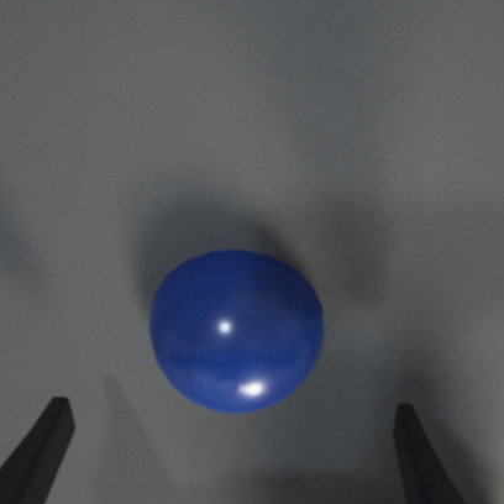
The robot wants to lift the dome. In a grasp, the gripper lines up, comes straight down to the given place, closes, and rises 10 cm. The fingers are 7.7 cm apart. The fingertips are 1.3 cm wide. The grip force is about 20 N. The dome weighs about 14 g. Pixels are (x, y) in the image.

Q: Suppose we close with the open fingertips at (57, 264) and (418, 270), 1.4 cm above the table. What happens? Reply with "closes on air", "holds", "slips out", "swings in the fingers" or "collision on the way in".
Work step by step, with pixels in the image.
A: Way in: clear.
Between the pads: nothing. They close 0.3 cm to the side of it.
Answer: closes on air
